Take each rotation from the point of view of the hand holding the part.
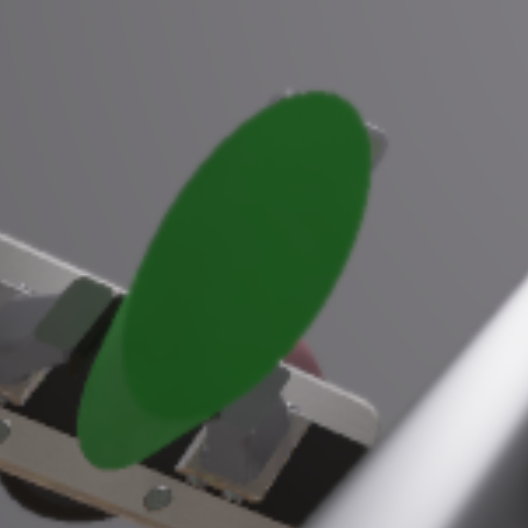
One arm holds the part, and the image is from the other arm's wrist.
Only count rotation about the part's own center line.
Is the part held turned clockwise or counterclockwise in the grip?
Clockwise

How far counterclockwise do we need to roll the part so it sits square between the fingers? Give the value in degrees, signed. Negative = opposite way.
+9
